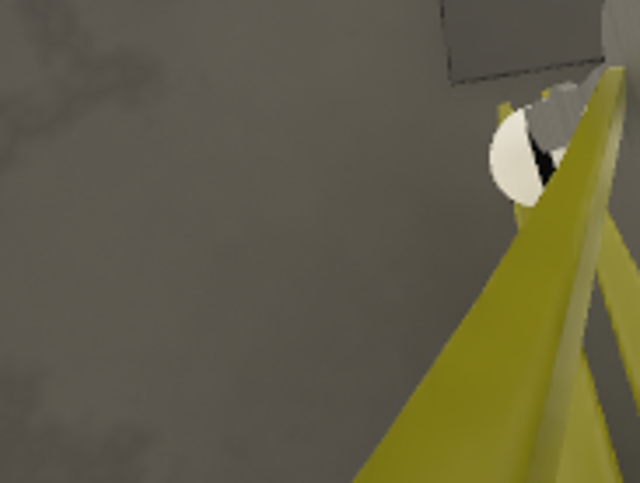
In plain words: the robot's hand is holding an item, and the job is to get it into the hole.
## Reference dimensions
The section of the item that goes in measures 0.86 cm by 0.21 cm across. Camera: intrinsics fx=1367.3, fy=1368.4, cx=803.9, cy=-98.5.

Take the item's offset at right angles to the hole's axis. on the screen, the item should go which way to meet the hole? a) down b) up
a
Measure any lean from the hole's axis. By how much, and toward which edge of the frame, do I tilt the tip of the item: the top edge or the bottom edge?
3° toward the top edge
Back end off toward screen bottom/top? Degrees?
Toward screen top, 3°
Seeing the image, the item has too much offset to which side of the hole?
The left
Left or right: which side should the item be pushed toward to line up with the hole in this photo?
right
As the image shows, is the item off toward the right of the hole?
No
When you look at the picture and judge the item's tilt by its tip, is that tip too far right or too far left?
The tip is too far left.
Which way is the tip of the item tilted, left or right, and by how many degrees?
Left, 19 degrees
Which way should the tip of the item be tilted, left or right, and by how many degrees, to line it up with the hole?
Right, 19 degrees
